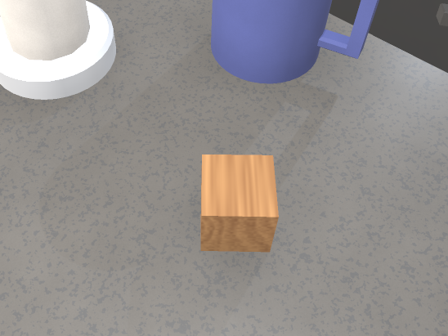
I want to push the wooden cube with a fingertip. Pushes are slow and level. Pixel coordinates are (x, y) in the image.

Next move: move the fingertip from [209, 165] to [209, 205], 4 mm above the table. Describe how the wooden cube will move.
It slides, and turns counterclockwise by about 20° (seen from above).
